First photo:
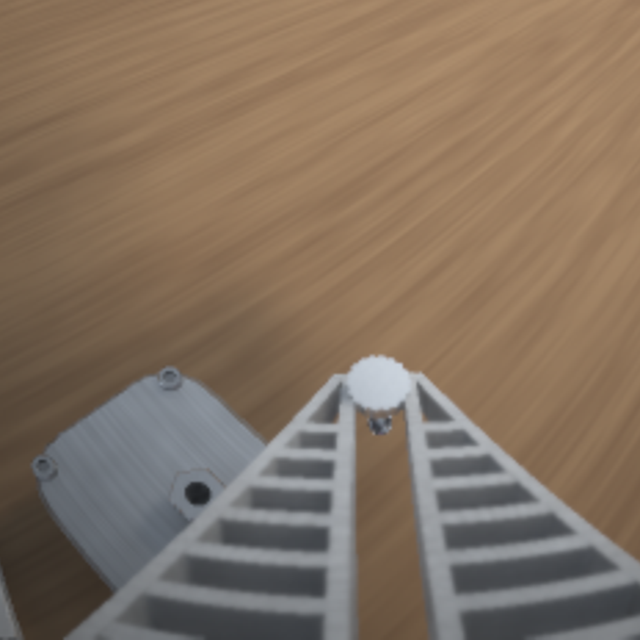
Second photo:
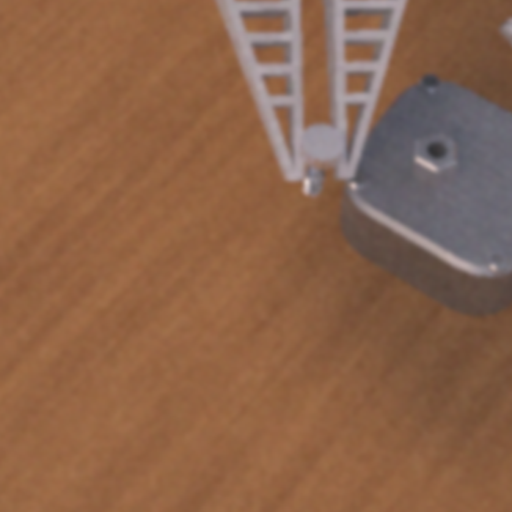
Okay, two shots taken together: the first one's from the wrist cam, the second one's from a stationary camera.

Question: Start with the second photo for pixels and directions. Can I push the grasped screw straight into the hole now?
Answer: No. Swing the grasped screw's upper end 4 deg left, pivoting on its tip. Shift the grasped screw 27.0 mm right and 20.9 mm away from the camera. Then push it straight in.
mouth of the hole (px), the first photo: (197, 493)
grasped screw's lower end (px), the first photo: (380, 425)
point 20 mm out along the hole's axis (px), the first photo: (174, 459)
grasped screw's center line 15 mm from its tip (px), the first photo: (378, 391)
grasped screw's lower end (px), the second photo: (312, 188)
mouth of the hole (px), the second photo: (437, 150)
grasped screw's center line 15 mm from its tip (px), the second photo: (320, 151)
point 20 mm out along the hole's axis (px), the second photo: (446, 101)
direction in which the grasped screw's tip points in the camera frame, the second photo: [-0.12, 0.65, 0.75]
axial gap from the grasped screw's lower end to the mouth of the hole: 8.9 mm
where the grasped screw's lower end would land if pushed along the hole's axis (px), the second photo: (310, 209)
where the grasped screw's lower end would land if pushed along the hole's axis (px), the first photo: (377, 442)
